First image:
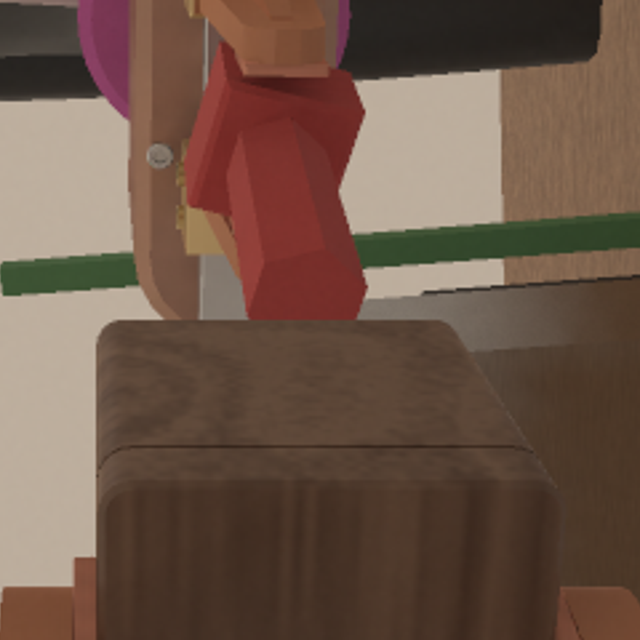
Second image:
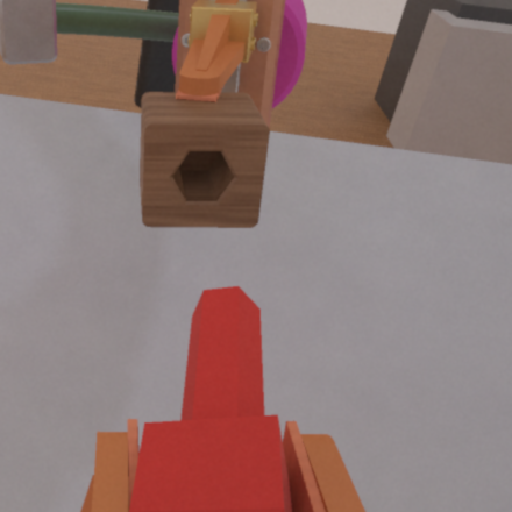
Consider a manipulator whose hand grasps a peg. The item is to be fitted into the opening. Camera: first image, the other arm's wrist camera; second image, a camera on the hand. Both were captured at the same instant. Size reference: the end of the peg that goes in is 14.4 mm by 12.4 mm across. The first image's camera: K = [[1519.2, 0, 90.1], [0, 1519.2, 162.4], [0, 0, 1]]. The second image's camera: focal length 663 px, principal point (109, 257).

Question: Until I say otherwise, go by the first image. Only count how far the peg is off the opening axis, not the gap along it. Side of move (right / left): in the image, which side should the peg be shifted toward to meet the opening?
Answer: Left
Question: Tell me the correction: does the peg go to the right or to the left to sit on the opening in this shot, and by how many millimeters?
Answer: To the left, 9.2 millimeters
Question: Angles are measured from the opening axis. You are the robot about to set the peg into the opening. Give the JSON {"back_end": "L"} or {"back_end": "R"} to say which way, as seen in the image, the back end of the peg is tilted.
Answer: {"back_end": "R"}
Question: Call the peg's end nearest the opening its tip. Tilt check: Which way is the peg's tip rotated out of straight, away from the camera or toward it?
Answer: The tip is rotated 8° away from the camera.
